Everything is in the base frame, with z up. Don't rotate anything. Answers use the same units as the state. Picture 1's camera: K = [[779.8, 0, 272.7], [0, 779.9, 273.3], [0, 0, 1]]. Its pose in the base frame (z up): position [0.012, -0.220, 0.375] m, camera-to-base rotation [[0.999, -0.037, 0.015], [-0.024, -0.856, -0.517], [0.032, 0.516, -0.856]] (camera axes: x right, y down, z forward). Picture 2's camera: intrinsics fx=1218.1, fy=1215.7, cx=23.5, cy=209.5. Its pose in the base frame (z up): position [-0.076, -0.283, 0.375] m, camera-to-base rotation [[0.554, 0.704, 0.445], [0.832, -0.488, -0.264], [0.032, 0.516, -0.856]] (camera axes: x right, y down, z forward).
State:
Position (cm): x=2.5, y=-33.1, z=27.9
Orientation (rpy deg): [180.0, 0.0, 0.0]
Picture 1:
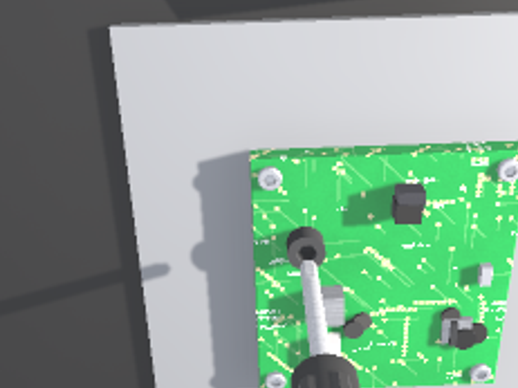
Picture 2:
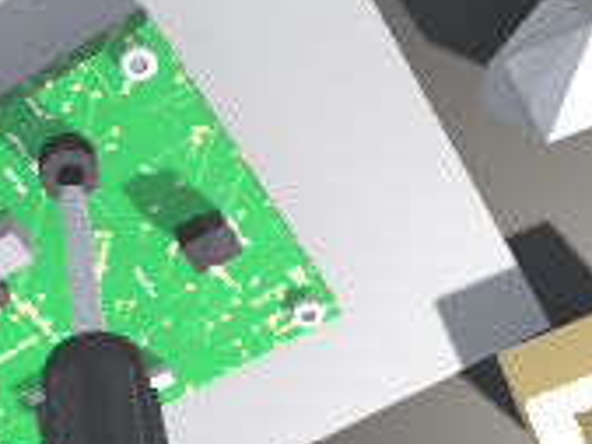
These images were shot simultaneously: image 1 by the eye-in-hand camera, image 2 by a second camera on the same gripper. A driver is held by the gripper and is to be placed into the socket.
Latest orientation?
[180.0, 0.0, 0.0]
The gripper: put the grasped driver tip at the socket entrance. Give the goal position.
x=2.5, y=-33.1, z=27.2
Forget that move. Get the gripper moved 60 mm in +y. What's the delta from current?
x=0.0, y=6.0, z=0.0
